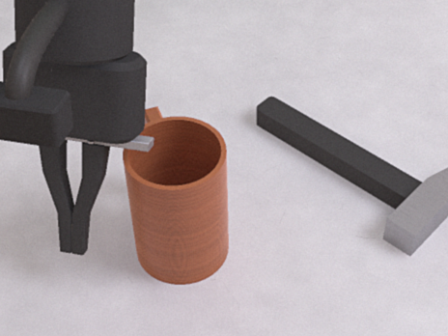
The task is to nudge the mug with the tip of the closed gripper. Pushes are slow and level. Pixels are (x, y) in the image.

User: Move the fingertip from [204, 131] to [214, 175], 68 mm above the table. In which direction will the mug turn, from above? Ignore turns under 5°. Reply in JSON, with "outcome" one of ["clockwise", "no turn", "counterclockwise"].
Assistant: {"outcome": "clockwise"}
